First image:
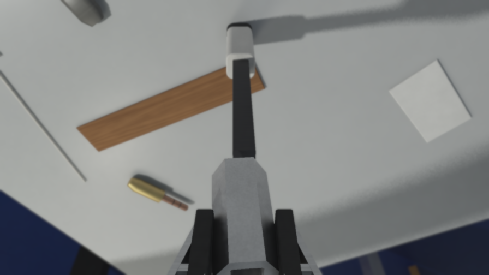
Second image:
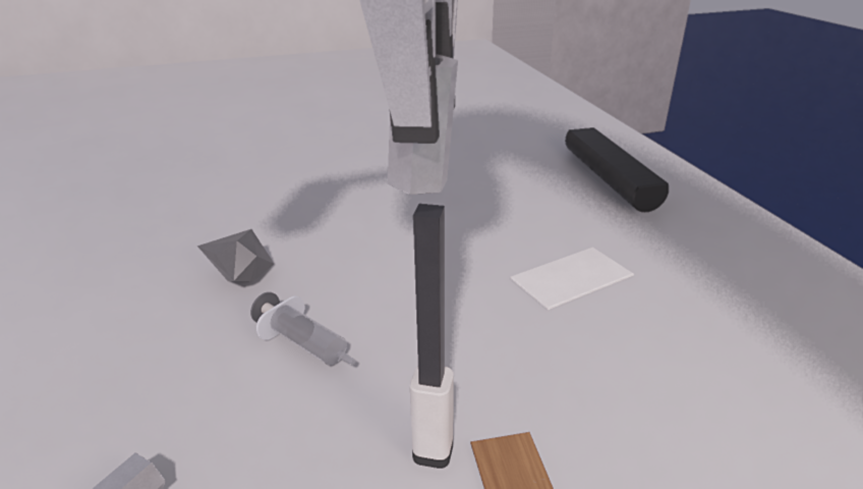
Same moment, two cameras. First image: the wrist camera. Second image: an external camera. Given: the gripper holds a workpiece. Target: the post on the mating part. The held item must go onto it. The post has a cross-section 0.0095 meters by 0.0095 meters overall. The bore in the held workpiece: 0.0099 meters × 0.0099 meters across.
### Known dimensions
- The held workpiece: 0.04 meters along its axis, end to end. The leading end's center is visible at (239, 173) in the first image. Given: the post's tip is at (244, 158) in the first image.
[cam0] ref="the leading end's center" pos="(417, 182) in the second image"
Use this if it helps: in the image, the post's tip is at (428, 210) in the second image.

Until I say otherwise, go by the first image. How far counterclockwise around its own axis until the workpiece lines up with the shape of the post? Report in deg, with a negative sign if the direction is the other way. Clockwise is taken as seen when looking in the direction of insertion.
0
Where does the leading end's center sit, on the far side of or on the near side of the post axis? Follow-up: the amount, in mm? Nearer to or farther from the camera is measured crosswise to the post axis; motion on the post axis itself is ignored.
3.2 mm to the near side
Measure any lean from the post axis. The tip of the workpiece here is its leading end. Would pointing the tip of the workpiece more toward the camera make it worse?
Yes
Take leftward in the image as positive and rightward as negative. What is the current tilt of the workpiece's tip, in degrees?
3°
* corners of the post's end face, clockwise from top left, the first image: (232, 150), (255, 150), (255, 166), (232, 167)
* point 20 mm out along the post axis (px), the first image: (245, 195)
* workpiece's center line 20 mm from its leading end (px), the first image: (242, 218)
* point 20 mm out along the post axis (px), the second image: (427, 157)
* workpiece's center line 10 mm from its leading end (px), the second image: (419, 154)
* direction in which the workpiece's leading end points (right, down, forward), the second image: [-0.07, 0.86, 0.50]
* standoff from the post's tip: 11.5 mm
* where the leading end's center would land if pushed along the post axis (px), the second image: (418, 212)
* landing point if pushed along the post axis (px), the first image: (238, 153)
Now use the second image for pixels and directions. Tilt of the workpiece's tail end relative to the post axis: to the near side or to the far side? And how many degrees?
1° to the far side
